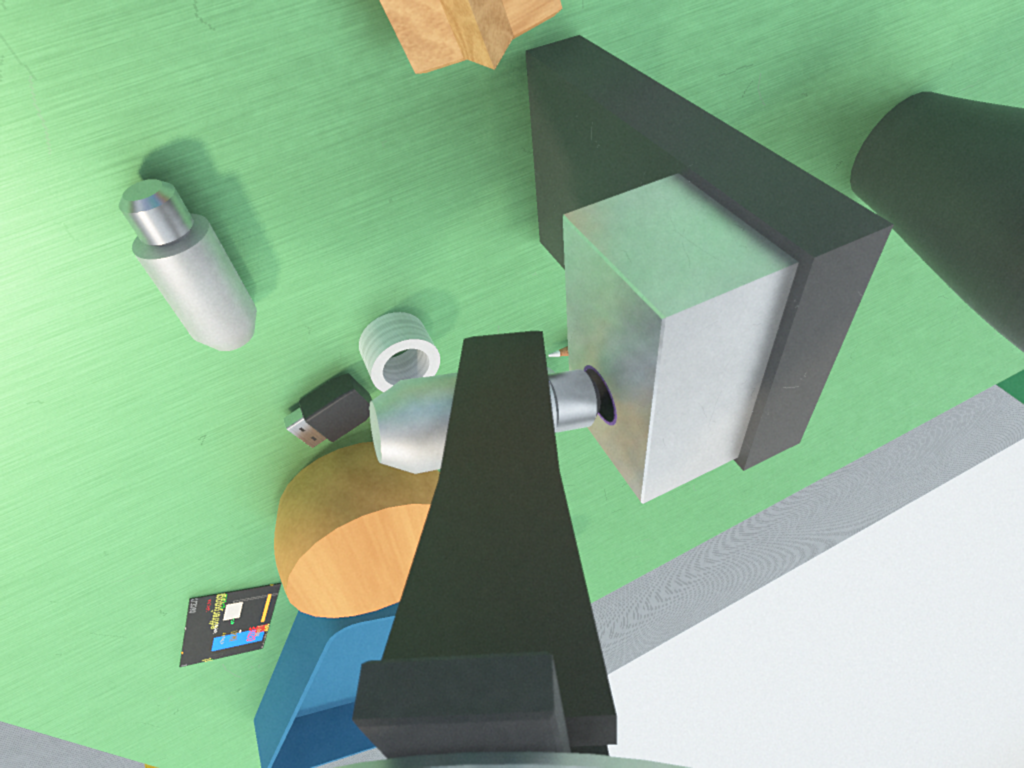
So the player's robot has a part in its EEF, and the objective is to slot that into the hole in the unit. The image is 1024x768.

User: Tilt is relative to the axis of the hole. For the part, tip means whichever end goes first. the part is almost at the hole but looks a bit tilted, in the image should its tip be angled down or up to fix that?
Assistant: its tip should be angled up.
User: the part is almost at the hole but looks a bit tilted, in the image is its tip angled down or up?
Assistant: its tip is angled down.
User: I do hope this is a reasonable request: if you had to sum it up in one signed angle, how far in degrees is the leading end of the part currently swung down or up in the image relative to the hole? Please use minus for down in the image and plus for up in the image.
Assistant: -13°
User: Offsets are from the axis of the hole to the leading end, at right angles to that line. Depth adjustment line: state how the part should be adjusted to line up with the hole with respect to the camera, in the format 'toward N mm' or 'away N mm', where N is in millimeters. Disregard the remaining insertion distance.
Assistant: away 3 mm
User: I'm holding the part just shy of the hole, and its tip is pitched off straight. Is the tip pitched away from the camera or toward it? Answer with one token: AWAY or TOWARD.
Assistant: AWAY
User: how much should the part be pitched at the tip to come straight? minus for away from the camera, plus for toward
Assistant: +9°
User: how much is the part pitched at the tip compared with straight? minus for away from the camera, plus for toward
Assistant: -9°
